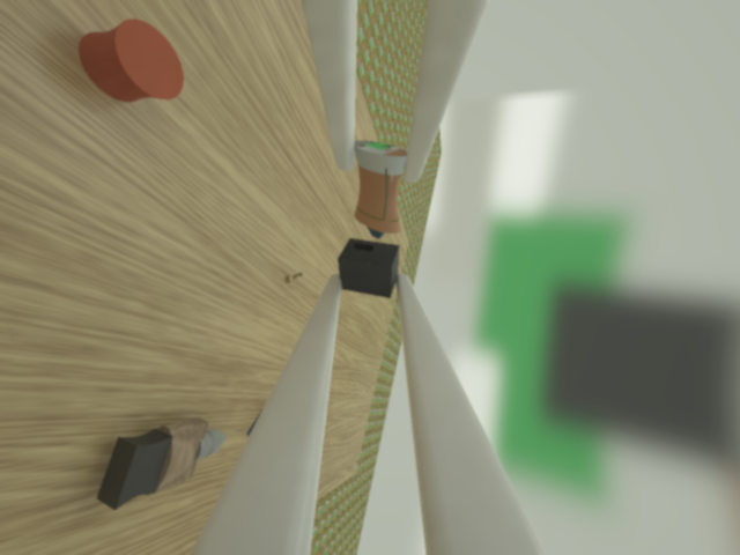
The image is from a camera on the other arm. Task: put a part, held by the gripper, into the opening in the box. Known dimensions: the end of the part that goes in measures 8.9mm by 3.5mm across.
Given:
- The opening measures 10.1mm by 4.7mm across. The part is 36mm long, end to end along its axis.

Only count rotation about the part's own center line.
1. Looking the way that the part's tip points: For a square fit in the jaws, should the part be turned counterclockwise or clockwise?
Counterclockwise
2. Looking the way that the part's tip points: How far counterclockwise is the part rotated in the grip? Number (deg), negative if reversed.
-27
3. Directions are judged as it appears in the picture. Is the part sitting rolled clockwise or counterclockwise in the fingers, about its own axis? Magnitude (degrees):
Clockwise, 27°
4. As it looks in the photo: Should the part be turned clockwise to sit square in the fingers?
No
